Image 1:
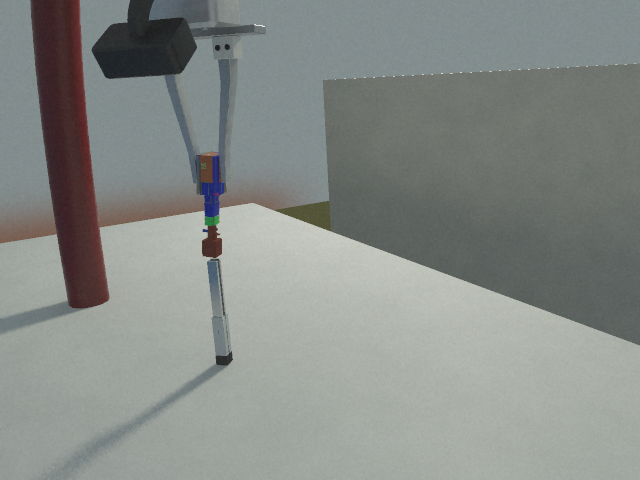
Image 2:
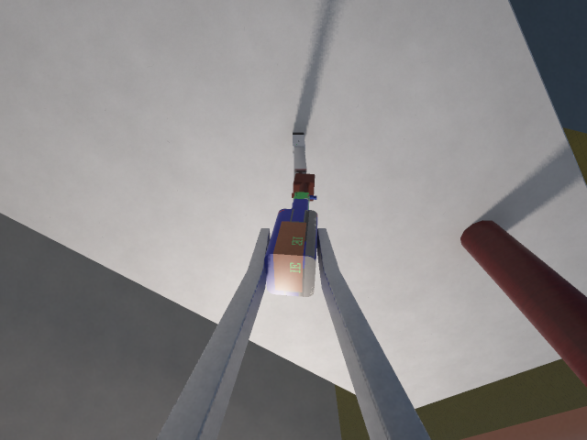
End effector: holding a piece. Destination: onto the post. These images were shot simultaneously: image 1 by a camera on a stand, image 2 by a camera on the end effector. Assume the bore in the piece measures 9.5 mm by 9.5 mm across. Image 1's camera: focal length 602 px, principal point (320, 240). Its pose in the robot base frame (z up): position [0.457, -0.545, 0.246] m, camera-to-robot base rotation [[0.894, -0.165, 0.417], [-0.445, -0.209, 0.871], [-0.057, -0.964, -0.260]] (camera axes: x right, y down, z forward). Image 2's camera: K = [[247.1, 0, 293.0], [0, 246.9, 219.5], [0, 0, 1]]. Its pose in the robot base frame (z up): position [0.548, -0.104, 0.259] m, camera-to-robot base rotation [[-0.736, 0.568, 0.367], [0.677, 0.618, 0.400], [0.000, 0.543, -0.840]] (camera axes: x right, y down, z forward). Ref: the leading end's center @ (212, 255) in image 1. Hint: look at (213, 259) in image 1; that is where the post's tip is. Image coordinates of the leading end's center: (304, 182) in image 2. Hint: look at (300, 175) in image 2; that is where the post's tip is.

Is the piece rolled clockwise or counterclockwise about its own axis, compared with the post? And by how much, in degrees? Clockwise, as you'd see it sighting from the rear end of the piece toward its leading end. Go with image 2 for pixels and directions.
1 degree clockwise
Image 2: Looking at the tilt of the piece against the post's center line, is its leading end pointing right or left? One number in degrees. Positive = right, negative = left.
6
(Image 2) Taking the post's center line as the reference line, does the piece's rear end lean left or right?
Left
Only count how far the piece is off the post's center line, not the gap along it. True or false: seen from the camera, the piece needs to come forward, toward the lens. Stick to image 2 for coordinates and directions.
True
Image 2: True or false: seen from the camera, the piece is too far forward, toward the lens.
False
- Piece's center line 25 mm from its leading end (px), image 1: (212, 227)
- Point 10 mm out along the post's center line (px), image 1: (212, 248)
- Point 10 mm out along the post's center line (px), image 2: (300, 181)
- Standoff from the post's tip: 3 mm
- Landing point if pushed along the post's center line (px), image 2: (304, 180)
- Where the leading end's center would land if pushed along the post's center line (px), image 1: (212, 258)
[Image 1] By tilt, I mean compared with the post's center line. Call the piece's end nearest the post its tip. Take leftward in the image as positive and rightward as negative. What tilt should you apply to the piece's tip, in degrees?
-5°
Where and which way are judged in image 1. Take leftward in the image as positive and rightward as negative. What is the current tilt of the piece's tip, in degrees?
5°
